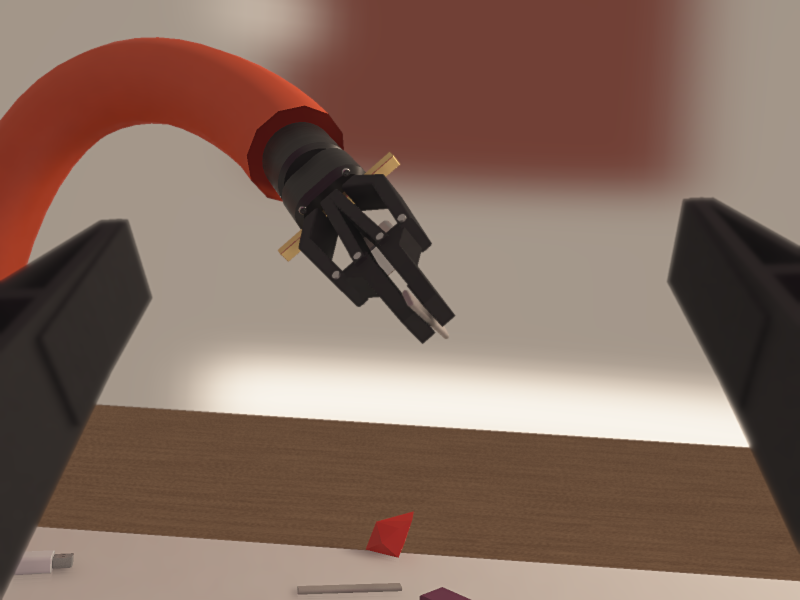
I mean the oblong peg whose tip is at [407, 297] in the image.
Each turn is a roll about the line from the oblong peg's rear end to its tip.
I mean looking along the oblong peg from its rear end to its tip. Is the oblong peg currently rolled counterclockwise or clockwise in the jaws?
Counterclockwise
